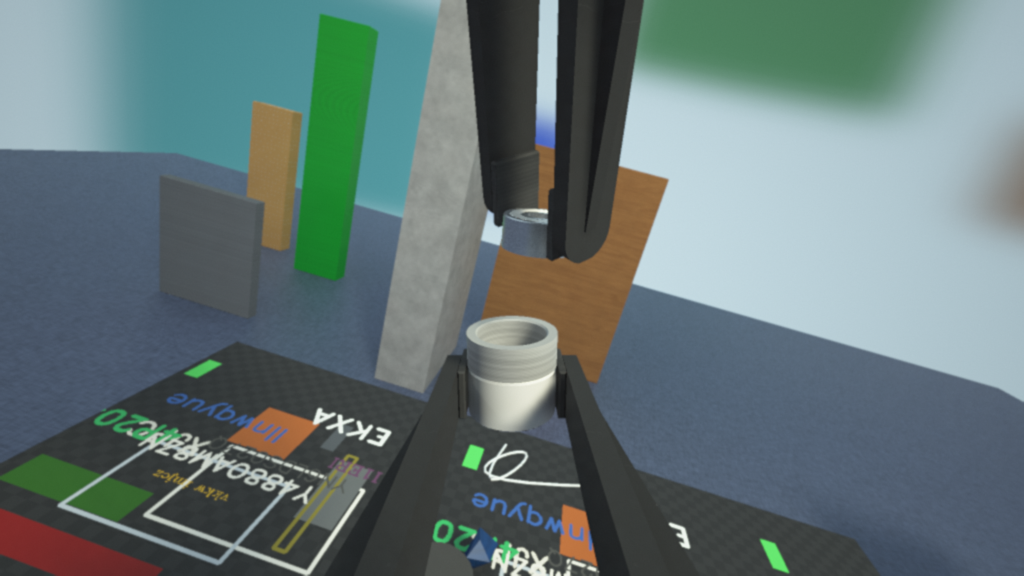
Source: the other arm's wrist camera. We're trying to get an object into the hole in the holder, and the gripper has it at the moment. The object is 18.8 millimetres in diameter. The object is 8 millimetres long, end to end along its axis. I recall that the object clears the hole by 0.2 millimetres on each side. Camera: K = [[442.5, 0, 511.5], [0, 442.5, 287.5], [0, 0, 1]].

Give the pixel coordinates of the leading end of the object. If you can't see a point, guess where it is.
(537, 247)

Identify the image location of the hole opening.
(511, 331)

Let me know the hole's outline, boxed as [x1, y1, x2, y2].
[477, 319, 546, 345]

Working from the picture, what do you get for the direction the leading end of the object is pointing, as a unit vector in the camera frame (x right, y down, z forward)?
[-0.08, 0.93, 0.35]

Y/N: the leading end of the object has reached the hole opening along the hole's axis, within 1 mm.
No

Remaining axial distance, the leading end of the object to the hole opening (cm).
2.4 cm

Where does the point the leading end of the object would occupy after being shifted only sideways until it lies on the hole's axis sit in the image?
(511, 245)

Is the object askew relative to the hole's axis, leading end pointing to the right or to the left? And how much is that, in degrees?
Left, 5°

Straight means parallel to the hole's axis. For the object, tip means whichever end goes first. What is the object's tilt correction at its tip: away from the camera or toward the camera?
The tip needs 4° toward the camera.

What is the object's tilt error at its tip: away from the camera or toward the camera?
The tip is off by 4° away from the camera.

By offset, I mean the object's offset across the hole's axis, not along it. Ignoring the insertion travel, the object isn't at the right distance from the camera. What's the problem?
It's too close to the camera.
